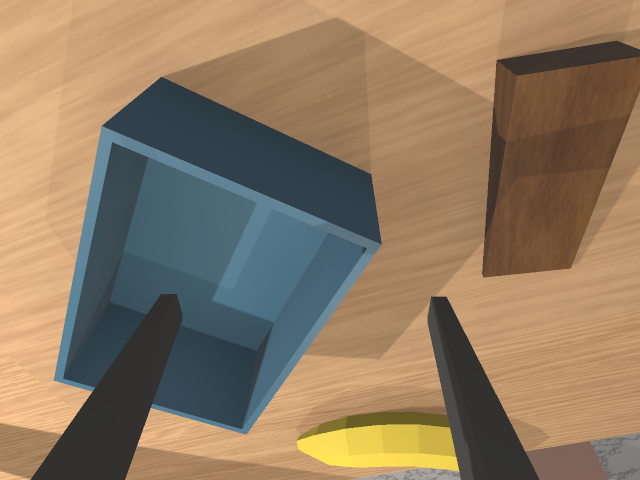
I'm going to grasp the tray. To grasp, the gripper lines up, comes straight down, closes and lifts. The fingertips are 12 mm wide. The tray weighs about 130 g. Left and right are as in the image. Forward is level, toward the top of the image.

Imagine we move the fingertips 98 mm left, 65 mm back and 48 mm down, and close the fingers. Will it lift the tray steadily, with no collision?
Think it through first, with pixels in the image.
Open fingertips: (44, 326) and (204, 328)
Their height above the table: 33 mm
Way in: clear.
The fingers overlap it by 23 mm from their tips.
Width at the pads: 9 mm
Once gripped, the pads press on it head-on.
Weight: about 130 g
Center of mass: (212, 270), 75 mm horizontally from the middle of where it's gripped
The pads can hold that.
Answer: Yes.

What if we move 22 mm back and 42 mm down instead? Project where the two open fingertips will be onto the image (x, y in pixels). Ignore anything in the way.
(216, 274) and (405, 276)

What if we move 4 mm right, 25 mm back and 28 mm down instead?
(219, 300) and (418, 302)
